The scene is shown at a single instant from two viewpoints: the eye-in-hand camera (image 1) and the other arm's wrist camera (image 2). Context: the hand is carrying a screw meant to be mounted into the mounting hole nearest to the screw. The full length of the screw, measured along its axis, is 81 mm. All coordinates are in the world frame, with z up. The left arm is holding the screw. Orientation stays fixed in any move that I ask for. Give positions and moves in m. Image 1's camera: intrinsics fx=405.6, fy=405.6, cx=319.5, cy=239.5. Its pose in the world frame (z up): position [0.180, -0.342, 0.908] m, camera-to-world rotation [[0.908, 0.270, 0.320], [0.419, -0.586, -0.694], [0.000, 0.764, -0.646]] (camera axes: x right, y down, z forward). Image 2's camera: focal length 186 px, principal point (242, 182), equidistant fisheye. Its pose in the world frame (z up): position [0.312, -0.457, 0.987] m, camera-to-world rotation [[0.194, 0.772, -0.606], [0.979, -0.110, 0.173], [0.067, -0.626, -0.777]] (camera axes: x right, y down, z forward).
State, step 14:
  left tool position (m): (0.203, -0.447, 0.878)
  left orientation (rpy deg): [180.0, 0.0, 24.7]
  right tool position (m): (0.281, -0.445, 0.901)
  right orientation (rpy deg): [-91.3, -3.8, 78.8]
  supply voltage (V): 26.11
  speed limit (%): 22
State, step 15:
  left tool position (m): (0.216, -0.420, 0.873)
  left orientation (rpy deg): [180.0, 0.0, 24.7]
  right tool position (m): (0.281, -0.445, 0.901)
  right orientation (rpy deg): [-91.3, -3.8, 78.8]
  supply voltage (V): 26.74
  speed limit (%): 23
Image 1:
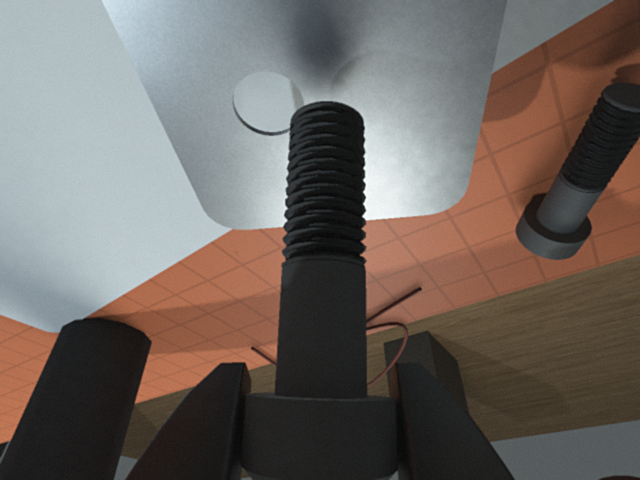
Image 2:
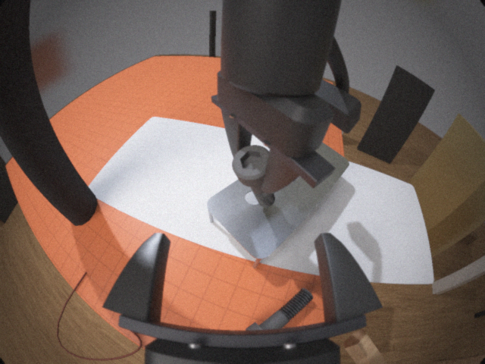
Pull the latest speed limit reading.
23%
